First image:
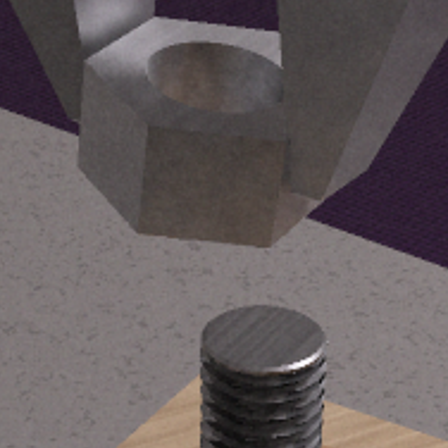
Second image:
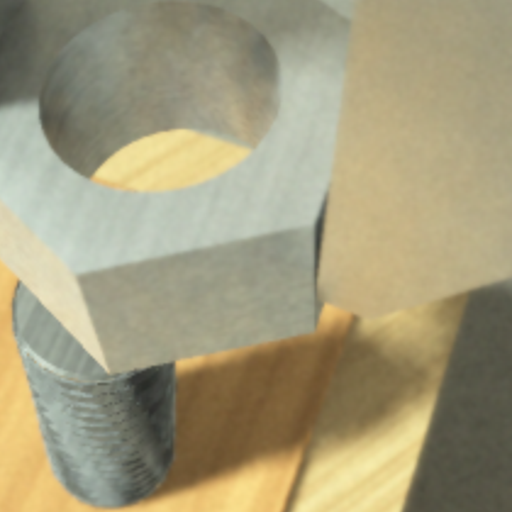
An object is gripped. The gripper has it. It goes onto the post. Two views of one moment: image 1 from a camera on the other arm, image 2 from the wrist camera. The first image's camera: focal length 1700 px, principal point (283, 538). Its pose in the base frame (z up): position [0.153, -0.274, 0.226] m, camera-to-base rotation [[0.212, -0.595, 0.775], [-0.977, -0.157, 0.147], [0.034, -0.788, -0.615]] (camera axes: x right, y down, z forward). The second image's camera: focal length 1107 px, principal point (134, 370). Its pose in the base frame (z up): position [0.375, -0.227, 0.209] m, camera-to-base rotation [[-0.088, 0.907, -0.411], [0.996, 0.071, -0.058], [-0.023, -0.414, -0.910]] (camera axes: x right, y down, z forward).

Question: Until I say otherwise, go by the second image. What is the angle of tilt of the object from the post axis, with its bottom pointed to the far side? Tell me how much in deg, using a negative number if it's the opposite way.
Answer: -3.6

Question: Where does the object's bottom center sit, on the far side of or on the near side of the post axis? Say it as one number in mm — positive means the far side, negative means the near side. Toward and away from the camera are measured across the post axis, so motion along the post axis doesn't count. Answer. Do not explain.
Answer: -2

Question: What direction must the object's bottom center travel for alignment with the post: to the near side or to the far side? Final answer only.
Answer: Far side

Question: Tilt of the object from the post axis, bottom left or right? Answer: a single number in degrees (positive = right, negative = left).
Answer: 6.6

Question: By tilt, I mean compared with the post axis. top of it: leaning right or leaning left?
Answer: left

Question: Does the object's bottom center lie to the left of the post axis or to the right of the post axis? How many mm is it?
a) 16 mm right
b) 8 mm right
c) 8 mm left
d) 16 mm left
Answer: b

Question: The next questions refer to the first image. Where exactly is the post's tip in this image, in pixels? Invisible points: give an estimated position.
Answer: (264, 335)

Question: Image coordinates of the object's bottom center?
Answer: (204, 183)

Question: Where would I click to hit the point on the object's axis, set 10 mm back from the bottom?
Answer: (214, 105)

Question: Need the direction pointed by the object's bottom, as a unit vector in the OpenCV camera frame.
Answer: [-0.14, 0.73, 0.66]

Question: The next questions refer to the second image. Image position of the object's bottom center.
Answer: (180, 212)

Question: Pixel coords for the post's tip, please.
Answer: (93, 303)

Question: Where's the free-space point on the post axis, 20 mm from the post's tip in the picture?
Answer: (78, 180)

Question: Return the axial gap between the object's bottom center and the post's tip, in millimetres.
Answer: 19

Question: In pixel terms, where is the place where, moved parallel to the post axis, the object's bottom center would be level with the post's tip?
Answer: (177, 322)

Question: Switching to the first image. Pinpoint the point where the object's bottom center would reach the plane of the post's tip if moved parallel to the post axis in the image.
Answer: (203, 321)

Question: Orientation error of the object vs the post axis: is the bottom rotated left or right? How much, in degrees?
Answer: 6.3° left

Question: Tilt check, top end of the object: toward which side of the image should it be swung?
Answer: Left
